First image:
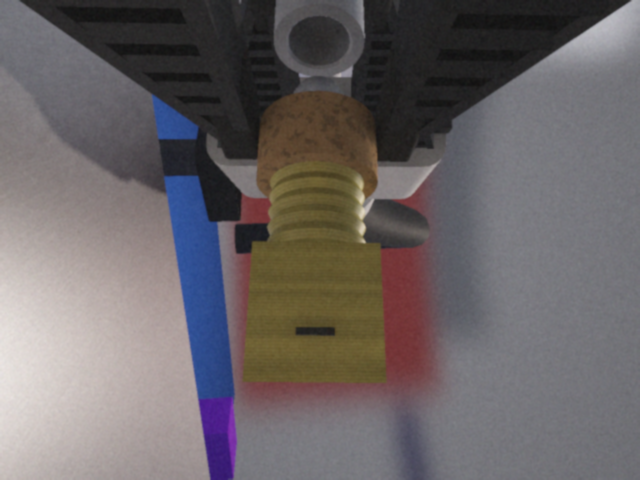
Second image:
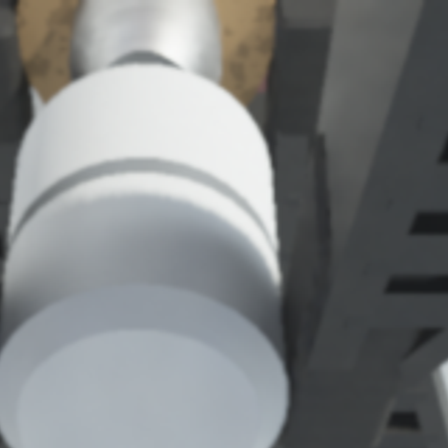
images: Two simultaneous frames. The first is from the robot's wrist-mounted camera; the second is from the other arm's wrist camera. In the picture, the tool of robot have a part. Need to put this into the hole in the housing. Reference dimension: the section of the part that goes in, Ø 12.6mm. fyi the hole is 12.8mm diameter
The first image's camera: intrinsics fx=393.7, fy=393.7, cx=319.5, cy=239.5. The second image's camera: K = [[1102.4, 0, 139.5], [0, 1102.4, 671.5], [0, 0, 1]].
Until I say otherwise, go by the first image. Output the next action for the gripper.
It's lined up and straight, so guide it straight in.
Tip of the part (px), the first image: (318, 90)
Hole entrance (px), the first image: (319, 44)
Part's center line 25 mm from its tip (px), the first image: (316, 206)
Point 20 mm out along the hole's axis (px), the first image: (318, 125)
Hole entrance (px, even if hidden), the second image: (143, 190)
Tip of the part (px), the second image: (144, 100)
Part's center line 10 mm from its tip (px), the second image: (145, 32)
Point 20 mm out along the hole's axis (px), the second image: (145, 43)
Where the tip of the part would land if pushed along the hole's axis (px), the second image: (142, 191)
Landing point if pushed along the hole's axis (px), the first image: (318, 44)
